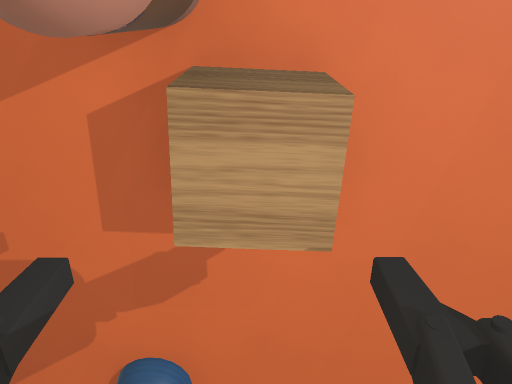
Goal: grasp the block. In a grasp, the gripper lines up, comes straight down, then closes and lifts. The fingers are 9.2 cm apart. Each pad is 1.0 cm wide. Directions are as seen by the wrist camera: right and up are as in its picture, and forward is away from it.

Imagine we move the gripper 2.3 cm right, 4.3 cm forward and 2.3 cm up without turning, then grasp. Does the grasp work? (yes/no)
yes
